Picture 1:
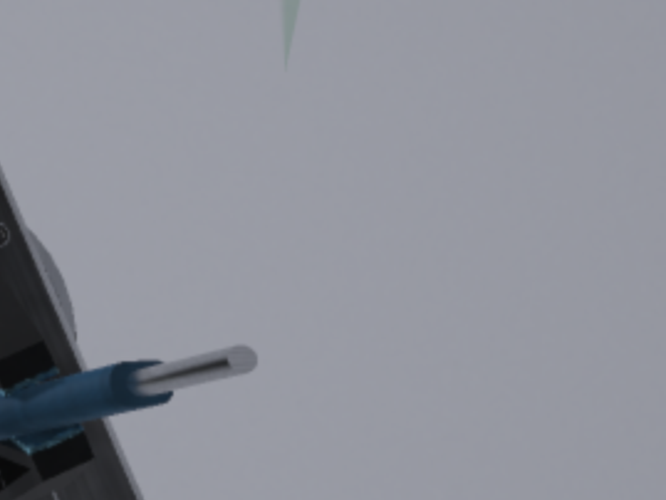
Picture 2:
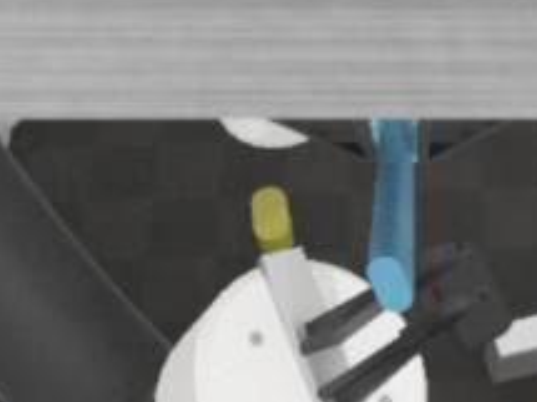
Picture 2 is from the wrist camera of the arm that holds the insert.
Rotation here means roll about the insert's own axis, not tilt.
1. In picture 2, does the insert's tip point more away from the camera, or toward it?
away

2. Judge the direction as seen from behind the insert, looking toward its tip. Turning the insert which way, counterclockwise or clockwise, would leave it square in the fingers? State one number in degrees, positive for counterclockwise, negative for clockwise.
-19

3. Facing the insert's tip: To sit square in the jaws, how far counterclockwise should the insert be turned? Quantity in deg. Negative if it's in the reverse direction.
19
